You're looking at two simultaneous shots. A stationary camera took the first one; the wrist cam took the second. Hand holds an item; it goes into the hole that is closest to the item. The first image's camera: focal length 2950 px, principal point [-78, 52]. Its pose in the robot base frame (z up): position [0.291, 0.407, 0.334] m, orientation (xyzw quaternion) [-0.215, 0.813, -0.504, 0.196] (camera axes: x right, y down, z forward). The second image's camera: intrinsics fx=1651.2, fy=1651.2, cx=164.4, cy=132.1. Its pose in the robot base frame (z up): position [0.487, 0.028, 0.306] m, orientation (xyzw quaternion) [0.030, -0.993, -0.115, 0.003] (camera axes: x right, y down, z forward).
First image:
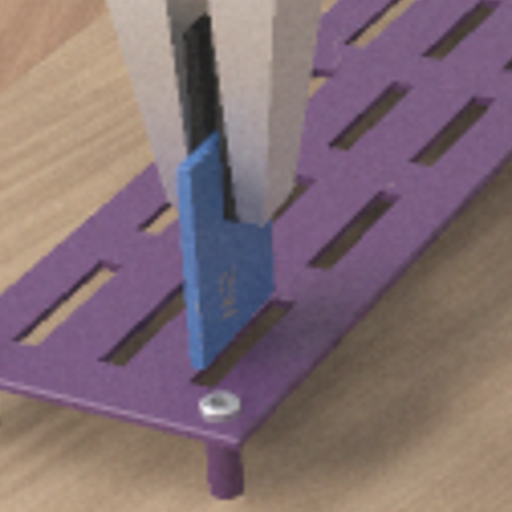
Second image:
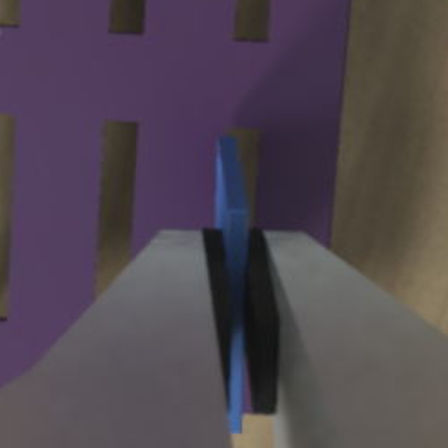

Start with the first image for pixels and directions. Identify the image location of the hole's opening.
[243, 342]
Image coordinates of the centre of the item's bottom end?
[234, 329]
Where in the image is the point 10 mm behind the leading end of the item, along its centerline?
[229, 268]
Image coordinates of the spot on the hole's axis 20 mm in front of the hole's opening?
[235, 220]
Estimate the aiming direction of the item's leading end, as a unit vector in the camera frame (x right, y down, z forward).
[0.10, 0.90, 0.41]
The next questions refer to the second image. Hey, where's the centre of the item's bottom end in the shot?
[224, 233]
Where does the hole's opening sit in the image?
[236, 232]
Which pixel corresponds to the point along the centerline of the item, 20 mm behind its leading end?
[230, 286]
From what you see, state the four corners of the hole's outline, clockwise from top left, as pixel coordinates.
[226, 127], [261, 129], [245, 335], [212, 333]
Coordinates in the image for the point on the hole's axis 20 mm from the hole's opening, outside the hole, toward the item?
[243, 285]
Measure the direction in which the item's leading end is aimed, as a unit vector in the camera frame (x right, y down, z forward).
[0.00, -0.23, 0.97]
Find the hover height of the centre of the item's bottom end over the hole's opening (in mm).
1.6
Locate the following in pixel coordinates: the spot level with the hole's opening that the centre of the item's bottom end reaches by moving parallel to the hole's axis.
[223, 229]
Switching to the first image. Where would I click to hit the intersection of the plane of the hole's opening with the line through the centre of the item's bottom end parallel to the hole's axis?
[234, 338]
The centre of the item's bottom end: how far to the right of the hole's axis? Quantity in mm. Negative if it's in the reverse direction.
-1.2
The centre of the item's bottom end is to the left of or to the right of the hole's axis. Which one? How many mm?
1.2 mm left
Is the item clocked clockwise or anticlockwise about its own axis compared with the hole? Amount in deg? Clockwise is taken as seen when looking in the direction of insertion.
2.5° anticlockwise
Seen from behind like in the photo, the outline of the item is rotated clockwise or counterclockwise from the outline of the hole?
counterclockwise
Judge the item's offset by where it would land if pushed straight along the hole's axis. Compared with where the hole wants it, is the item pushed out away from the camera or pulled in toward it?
Pushed out
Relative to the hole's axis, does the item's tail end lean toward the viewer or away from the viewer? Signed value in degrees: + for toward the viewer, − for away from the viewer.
0.0
